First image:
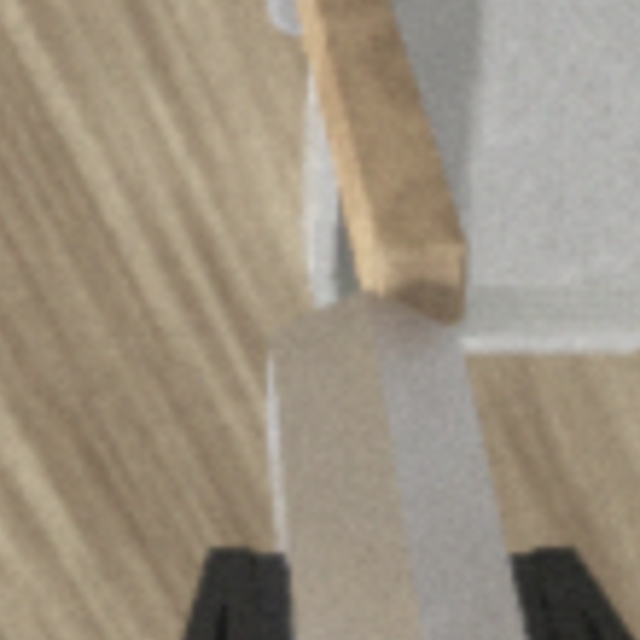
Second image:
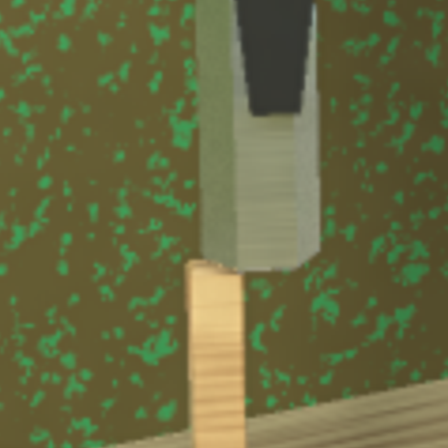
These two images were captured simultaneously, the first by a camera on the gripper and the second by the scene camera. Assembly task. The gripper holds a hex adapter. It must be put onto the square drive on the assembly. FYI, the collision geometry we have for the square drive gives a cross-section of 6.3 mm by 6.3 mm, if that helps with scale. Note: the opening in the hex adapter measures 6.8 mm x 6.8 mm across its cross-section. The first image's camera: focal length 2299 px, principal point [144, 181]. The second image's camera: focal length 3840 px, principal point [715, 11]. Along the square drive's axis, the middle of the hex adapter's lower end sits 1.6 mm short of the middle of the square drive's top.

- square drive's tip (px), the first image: [421, 292]
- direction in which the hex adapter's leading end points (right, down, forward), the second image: [0.00, 0.97, 0.23]
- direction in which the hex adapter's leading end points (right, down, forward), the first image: [0.00, -0.49, 0.87]
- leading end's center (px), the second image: [261, 256]
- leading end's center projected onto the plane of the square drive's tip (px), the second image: [262, 268]
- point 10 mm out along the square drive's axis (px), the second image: [211, 184]

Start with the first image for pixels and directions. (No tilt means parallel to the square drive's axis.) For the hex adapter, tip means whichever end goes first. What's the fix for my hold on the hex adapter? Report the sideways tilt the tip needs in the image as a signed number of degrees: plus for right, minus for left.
-2°

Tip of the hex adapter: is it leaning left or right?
Right.

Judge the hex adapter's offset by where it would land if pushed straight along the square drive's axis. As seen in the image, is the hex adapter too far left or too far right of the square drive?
Too far left

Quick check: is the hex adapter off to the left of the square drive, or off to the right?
It's off to the left.

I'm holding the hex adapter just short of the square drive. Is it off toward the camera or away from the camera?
It's off away from the camera.

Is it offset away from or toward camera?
Away
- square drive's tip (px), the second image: [213, 263]
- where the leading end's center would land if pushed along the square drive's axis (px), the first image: [358, 362]
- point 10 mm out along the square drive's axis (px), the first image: [444, 378]
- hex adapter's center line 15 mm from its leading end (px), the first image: [381, 513]
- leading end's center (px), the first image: [361, 375]
